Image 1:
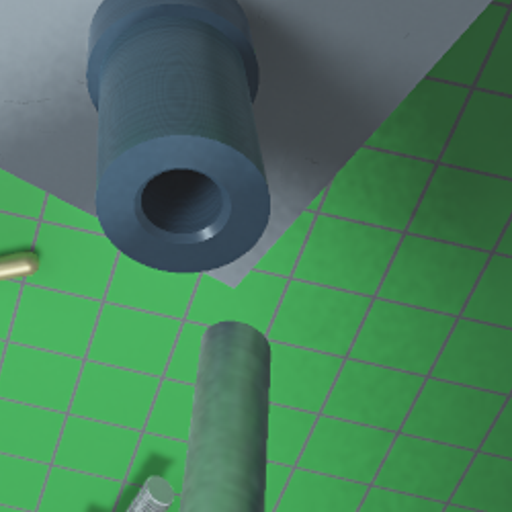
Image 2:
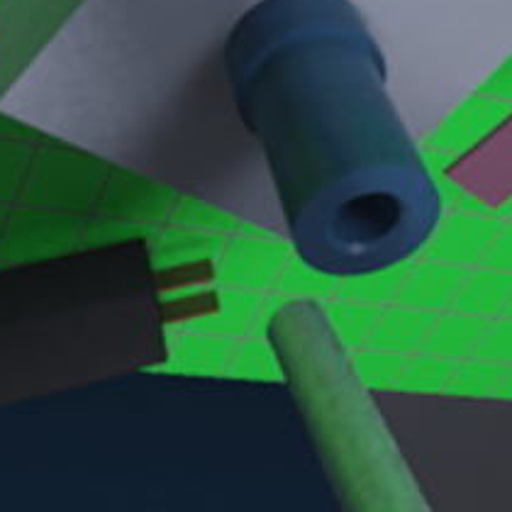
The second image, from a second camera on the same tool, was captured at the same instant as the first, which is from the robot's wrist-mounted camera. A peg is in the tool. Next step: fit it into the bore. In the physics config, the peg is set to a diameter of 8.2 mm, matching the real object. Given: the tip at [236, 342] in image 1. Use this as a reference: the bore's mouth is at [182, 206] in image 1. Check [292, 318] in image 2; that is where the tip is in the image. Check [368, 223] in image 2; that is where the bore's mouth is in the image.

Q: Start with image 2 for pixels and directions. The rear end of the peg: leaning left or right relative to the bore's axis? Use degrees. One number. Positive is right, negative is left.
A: 8
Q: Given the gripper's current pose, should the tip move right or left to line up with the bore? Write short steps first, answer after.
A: Tip at [292, 318], bore at [368, 223]
Gap along the axis ≈ 9.6 mm
Pushed straight in, it lands at [275, 259]
Its miss has a component of 99.5 px left
Scale that way ≈ 7.24 px/mm
Offset = 99.5 / 7.24 = 13.7 mm
Answer: right
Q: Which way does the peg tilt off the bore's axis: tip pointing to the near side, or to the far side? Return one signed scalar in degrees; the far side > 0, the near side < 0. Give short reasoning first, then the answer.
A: If it were straight, the peg would be seen about 55° from end-on
It's seen about 48° from end-on
Its rear end leans 55 - 48 = 7° to the near side, so its tip points to the far side
Answer: 7
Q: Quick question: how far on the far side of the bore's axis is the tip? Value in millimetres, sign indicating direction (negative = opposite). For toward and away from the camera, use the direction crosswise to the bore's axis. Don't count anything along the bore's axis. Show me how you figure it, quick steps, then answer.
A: Image 2: tip at [292, 318], bore at [368, 223]
Image 1: tip at [236, 342], bore at [182, 206]
Let g be the gap along the axis, d the offset away from image 2's camera, and s the offset to the right in image 2
s ≈ -13.8 mm
In image 2 it looks 7.2 mm out along the axis: 0.78 g + 0.62 d + 0.04 s = 7.2
In image 1 it looks 5.1 mm across the axis (right is positive): 0.94 d - 0.34 s = 5.1
Solving: g = 9.6 mm, d = 0.4 mm
Answer: 0.4
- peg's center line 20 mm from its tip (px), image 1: [224, 478]
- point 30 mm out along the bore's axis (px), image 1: [198, 406]
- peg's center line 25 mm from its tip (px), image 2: [373, 485]
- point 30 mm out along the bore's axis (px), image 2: [452, 425]
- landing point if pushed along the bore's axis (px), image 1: [228, 284]
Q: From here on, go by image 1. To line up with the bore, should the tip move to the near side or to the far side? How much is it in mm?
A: near side, 12.9 mm
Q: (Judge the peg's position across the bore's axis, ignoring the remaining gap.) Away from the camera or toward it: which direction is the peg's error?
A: Away from the camera.
